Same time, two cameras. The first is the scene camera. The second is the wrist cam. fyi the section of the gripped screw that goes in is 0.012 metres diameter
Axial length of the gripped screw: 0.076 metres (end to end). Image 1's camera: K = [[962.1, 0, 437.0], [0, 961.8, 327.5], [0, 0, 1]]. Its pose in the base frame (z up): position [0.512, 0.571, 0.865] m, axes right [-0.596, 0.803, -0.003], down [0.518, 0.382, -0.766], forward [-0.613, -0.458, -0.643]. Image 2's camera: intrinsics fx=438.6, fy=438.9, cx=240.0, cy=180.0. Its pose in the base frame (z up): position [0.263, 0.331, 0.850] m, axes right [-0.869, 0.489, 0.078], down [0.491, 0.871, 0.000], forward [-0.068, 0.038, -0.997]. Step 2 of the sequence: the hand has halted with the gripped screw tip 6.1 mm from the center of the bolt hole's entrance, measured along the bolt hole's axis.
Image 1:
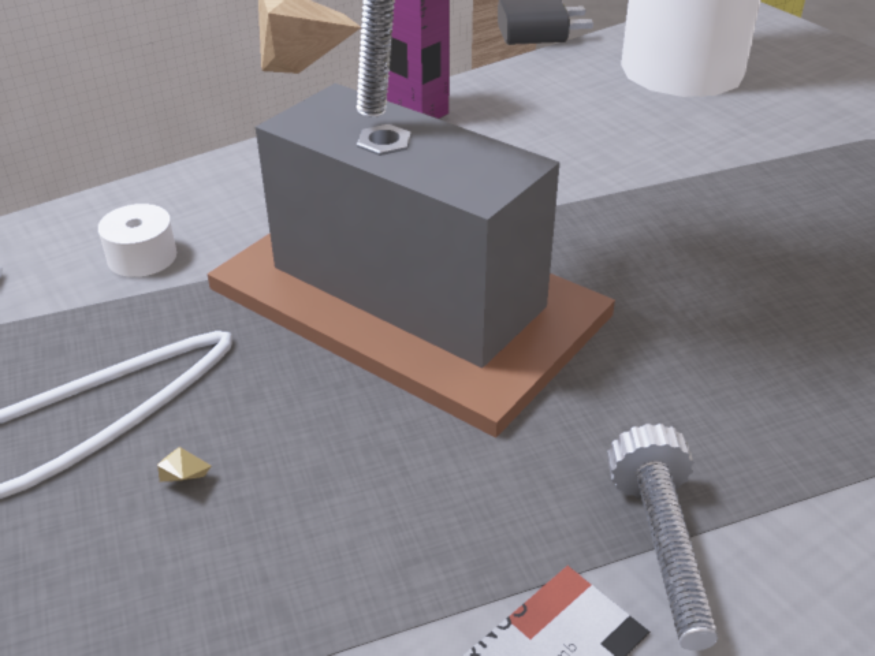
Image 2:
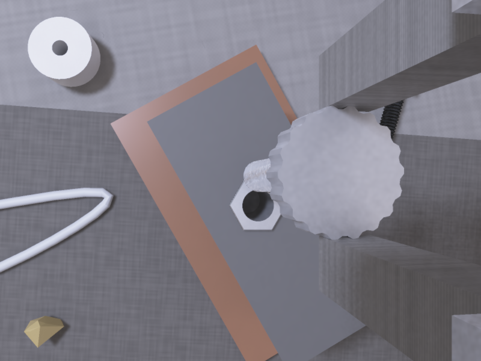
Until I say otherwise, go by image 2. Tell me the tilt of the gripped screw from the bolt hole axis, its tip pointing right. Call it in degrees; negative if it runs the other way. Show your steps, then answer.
Tip at (257, 176)
50 mm back along its center line: (302, 174)
If it were straight, that would be at (279, 174)
The difference has a component of 22.5 px right
At about 3.67 px/mm, that's 22.5 / 3.67 = 6.1 mm
Its tail end leans asin(6.1 / 50) = 7° that way, so its tip points left
So: -7

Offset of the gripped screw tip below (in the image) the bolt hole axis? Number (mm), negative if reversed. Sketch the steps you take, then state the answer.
Tip at (257, 176), bolt hole at (258, 205)
Gap along the axis ≈ 6.1 mm
Pushed straight in, it lands at (256, 176)
Its miss has a component of 29.3 px up in the image
Scale that way ≈ 2.53 px/mm
Offset = 29.3 / 2.53 = 11.6 mm
So: -11.6

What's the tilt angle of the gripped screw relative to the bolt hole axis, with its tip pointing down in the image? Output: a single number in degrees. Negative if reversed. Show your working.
Tip at (257, 176)
50 mm back along its center line: (302, 174)
If it were straight, that would be at (279, 174)
The difference has a component of 0.0 px down in the image
At about 3.71 px/mm, that's 0.0 / 3.71 = 0.0 mm
Its tail end leans asin(0.0 / 50) = 0° that way
So: 0
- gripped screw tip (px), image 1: (371, 111)
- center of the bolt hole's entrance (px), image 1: (384, 137)
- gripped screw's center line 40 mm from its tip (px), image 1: (378, 12)
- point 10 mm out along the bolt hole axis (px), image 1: (383, 114)
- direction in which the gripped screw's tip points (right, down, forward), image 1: [-0.11, 0.79, 0.60]
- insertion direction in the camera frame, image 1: [0.00, 0.77, 0.64]
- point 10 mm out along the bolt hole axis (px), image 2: (261, 207)
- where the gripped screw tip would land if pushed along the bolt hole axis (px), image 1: (371, 124)
